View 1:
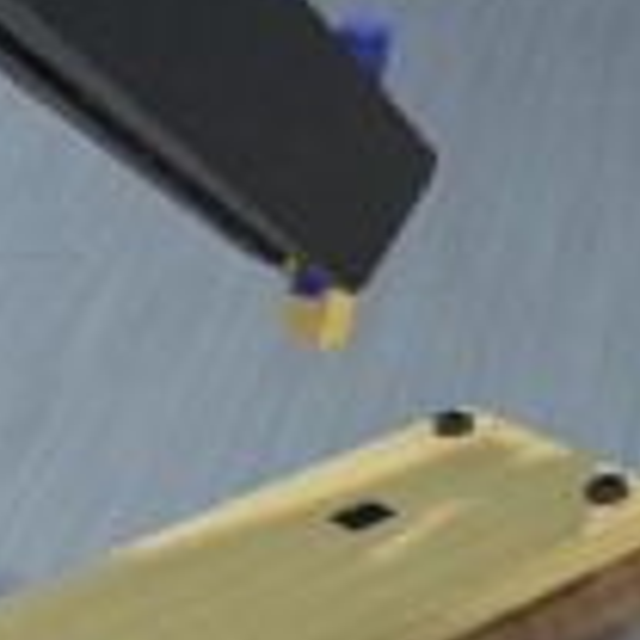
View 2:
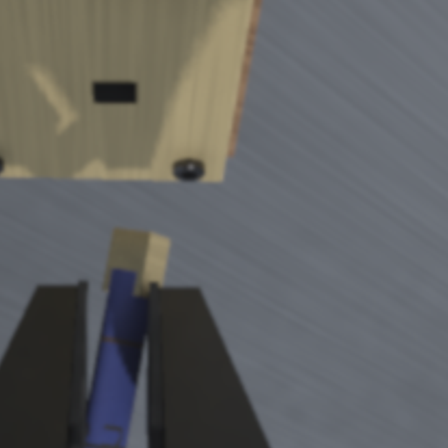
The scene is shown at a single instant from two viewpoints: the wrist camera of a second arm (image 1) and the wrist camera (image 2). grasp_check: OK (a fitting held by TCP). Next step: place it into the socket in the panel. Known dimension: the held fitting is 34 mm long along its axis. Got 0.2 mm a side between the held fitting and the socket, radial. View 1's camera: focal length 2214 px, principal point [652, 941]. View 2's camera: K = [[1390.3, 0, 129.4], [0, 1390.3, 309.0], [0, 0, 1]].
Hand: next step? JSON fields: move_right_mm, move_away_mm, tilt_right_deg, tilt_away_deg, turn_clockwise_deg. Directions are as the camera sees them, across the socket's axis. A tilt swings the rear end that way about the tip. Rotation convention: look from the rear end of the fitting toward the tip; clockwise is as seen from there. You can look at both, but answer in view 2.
{"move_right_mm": -4.0, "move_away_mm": -0.1, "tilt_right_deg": 9, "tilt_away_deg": -18, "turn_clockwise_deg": 27}
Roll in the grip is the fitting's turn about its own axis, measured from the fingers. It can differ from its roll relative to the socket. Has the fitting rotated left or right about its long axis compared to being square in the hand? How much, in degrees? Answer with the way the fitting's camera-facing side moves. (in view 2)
left, 29 degrees
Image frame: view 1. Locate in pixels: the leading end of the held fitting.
[310, 336]
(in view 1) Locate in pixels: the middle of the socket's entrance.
[362, 515]
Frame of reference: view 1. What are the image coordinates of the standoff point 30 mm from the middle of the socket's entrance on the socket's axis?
[313, 262]
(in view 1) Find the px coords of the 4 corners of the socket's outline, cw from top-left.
[326, 517], [369, 499], [399, 513], [355, 532]
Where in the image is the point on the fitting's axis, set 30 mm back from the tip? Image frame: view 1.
[357, 61]
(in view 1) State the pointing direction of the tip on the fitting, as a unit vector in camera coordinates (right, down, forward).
[-0.24, 0.83, 0.51]
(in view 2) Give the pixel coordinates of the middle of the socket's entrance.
[114, 92]
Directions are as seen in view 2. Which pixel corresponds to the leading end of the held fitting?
[142, 233]
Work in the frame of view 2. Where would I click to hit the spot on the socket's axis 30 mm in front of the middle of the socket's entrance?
[109, 298]
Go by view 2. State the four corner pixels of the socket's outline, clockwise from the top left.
[92, 80], [137, 81], [136, 104], [92, 103]
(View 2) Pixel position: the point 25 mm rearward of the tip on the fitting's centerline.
[107, 421]
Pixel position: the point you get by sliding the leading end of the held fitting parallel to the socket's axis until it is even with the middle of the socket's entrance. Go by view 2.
[144, 93]
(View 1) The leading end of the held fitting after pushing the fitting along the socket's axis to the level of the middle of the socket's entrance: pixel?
[344, 505]
